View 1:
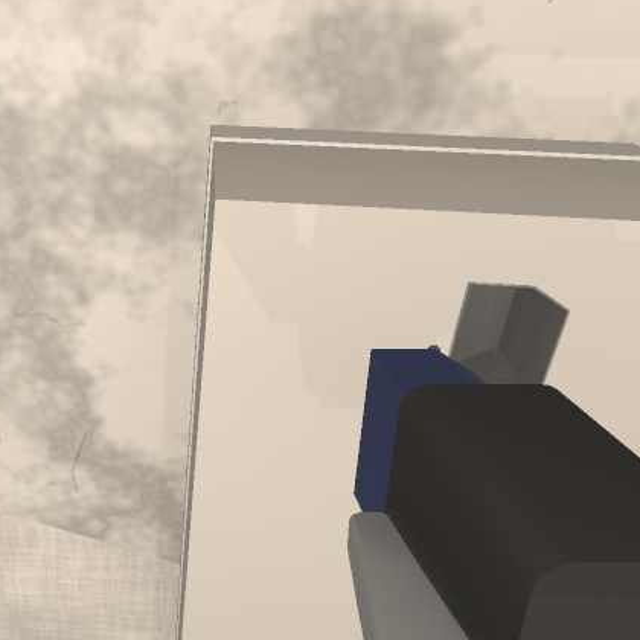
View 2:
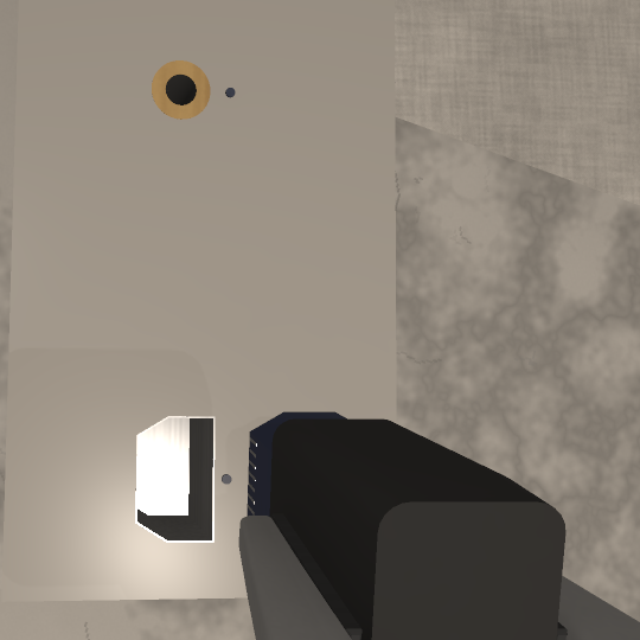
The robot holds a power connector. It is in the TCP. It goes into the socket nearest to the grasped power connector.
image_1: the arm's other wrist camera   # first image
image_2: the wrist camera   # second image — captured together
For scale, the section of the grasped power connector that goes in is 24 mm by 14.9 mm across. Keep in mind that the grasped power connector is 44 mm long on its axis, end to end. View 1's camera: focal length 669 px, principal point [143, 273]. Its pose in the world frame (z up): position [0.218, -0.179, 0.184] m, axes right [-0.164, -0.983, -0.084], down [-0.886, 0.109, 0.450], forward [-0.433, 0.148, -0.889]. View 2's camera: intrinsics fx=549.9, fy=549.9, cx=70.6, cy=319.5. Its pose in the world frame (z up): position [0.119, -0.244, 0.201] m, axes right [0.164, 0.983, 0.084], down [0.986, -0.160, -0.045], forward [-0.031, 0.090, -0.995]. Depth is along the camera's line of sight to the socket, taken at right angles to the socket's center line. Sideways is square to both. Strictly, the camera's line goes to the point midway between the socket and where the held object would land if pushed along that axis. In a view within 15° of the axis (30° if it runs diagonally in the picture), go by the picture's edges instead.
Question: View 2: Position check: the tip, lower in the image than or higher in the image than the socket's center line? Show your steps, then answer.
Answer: Tip at [289, 476], socket at [175, 478]
Gap along the axis ≈ 14.2 mm
Pushed straight in, it lands at [256, 460]
Its miss has a component of 17.0 px toward the top of the picture
Scale that way ≈ 4.96 px/mm
Offset = 17.0 / 4.96 = 3.4 mm
=> higher
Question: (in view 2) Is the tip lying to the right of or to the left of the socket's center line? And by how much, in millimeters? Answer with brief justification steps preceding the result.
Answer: Tip at [289, 476], socket at [175, 478]
Gap along the axis ≈ 14.2 mm
Pushed straight in, it lands at [256, 460]
Its miss has a component of 80.9 px right
Scale that way ≈ 4.78 px/mm
Offset = 80.9 / 4.78 = 16.9 mm
=> right, 16.9 mm
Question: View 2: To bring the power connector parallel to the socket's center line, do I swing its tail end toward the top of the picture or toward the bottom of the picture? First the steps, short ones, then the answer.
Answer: Tip at [289, 476]
30 mm back along its center line: [383, 567]
If it were straight, that would be at [404, 533]
The difference has a component of 34.2 px toward the bottom of the picture
At about 8.13 px/mm, that's 34.2 / 8.13 = 4.2 mm
Its tail end leans asin(4.2 / 30) = 8° that way, so its tip points toward the top of the picture
=> up
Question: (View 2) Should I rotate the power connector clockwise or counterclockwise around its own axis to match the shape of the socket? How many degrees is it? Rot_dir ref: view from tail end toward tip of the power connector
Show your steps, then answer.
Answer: Across its tip, its midline runs from [286, 540] to [291, 411]
Matched to the socket, that would run from [284, 540] to [293, 411]
So it's rolled about 2° counterclockwise
=> clockwise, 2°
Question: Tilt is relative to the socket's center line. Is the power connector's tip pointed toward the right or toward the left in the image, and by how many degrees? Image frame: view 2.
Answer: Toward the right, 5°
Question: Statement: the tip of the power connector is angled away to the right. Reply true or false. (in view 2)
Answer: true
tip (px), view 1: [412, 423]
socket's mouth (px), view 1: [500, 354]
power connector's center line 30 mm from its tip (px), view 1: [523, 578]
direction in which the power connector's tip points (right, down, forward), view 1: [0.00, -0.32, 0.95]
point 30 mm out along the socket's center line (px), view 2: [230, 527]
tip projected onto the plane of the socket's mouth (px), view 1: [389, 367]
